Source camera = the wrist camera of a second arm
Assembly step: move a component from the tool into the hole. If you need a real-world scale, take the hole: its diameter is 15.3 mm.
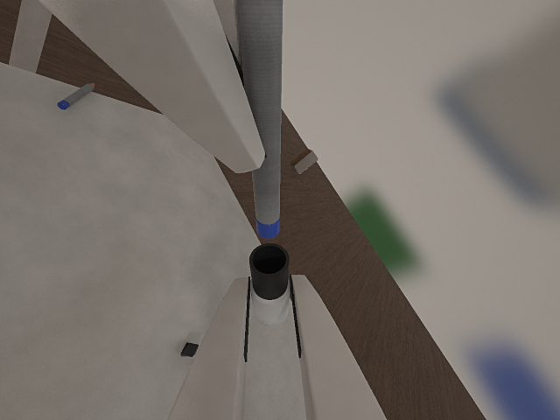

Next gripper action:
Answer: It's lined up and straight, so slide it straight in.
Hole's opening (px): [269, 259]
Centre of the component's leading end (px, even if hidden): [268, 231]
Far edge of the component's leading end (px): [268, 224]
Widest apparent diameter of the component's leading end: 17 px
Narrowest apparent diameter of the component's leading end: 13 px
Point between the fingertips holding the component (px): [262, 151]
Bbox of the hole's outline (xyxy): [252, 245, 286, 273]
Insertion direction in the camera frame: [-0.01, 0.73, 0.68]
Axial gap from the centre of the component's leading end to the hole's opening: 19.1 mm
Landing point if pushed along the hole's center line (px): [269, 259]
